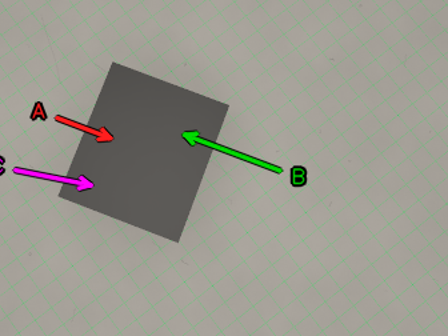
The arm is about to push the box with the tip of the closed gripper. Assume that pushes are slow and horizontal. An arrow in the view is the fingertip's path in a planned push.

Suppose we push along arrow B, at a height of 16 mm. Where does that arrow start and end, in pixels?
From [279, 170] to [184, 134]

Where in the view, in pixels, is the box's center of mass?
[145, 152]

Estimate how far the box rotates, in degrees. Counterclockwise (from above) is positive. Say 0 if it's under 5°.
13
